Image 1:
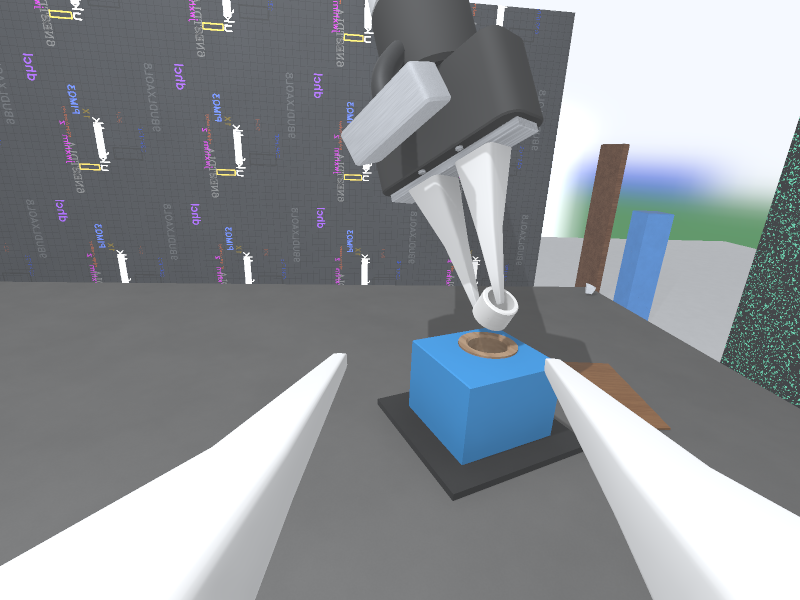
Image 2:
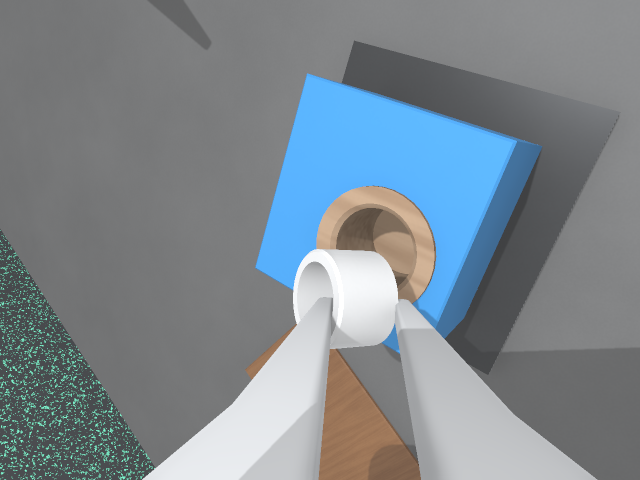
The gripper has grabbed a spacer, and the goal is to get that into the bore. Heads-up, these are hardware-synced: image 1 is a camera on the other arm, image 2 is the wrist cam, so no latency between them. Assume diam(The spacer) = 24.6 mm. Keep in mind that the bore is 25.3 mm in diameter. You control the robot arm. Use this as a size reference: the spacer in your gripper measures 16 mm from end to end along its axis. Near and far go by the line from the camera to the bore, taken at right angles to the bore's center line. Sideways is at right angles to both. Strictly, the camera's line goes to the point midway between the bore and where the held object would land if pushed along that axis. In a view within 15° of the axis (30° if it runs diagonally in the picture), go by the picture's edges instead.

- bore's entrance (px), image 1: [487, 343]
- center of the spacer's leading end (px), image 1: [489, 316]
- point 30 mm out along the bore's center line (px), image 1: [493, 299]
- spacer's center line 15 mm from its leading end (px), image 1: [500, 301]
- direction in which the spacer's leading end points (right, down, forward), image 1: [-0.30, 0.67, 0.68]
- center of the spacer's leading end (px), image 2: [368, 297]
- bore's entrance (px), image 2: [371, 251]
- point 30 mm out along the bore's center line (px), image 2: [316, 271]
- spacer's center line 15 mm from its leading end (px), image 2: [318, 298]
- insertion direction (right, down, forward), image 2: [0.53, -0.14, 0.84]
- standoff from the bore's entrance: 14.6 mm
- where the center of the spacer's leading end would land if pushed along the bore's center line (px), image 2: [390, 285]
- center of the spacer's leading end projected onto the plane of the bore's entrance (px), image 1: [487, 336]
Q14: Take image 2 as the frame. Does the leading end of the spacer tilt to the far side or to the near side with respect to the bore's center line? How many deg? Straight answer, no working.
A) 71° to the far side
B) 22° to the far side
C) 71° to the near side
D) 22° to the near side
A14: D
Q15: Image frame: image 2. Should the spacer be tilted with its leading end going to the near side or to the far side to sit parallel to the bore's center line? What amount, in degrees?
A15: far side, 22°
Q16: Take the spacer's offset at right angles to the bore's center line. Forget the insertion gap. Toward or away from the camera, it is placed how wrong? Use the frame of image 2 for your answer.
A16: Too much toward the camera
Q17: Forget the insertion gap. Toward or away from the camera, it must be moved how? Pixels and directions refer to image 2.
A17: Away from the camera
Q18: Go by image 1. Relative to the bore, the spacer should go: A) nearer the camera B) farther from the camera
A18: A
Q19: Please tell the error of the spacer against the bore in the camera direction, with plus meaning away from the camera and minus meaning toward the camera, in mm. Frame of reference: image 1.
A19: +11.3 mm
